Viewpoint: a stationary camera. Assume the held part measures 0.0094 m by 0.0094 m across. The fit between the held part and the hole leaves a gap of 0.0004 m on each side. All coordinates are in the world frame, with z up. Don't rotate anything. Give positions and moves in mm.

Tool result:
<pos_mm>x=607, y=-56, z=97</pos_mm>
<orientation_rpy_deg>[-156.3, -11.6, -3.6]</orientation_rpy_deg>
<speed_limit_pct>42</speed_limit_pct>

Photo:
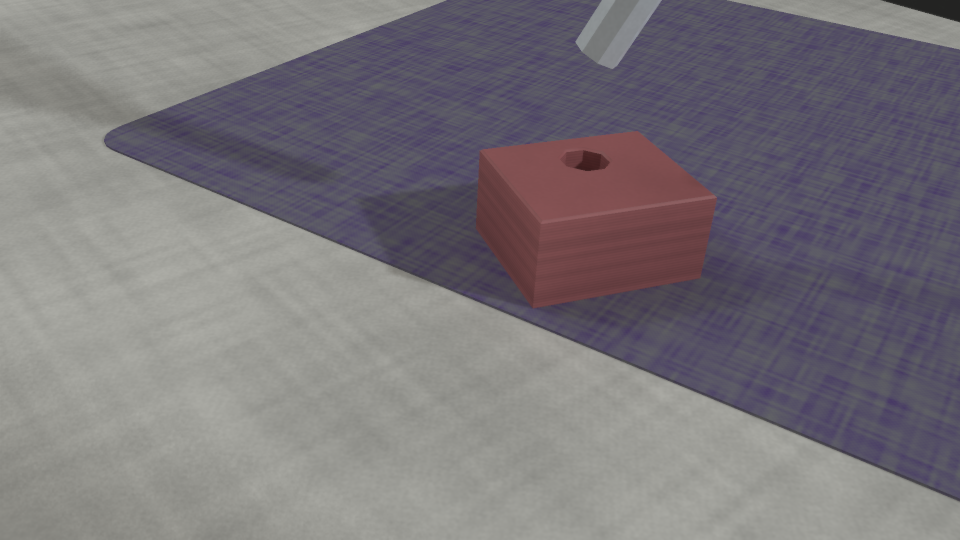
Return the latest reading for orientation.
[-156.3, -11.6, -3.6]

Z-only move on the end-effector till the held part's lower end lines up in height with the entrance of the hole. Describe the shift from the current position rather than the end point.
x=0, y=0, z=-24
